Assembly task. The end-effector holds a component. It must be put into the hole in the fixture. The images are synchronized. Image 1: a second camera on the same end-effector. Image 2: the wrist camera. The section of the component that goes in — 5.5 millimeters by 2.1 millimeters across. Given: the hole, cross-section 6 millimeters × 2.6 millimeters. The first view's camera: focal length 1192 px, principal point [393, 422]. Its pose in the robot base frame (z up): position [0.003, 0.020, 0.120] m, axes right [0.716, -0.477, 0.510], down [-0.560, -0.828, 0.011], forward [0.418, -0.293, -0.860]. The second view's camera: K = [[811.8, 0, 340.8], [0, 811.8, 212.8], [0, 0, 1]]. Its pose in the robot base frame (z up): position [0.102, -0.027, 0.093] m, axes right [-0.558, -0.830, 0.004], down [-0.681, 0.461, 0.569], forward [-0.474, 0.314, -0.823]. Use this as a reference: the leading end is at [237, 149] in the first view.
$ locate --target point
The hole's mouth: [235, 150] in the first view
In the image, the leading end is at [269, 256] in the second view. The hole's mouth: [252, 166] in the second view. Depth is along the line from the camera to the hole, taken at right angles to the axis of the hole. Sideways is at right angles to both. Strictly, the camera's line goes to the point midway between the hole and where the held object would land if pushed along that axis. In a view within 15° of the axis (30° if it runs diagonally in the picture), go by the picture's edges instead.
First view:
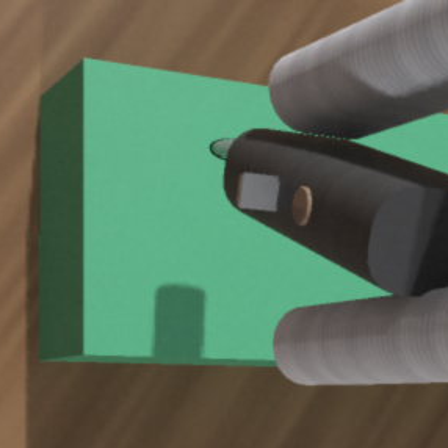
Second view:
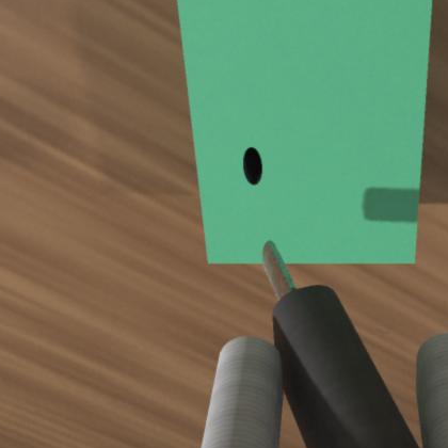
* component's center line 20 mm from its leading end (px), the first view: [324, 187]
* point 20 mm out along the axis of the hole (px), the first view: [319, 111]
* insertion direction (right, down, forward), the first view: [-0.51, -0.01, 0.86]
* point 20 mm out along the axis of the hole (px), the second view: [237, 257]
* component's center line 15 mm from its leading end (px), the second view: [306, 336]
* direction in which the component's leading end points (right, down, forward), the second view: [-0.34, -0.54, 0.77]
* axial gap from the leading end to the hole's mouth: 13.0 mm
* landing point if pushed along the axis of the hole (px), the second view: [276, 199]
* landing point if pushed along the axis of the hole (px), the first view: [188, 172]

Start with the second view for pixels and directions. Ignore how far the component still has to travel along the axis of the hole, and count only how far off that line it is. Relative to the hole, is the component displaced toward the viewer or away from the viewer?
Away from the viewer

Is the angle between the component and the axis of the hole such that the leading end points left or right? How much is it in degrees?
19° left

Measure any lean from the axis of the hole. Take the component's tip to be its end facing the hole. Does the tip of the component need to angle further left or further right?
Further right

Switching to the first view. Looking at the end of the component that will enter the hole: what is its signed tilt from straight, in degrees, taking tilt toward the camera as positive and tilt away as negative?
-10°
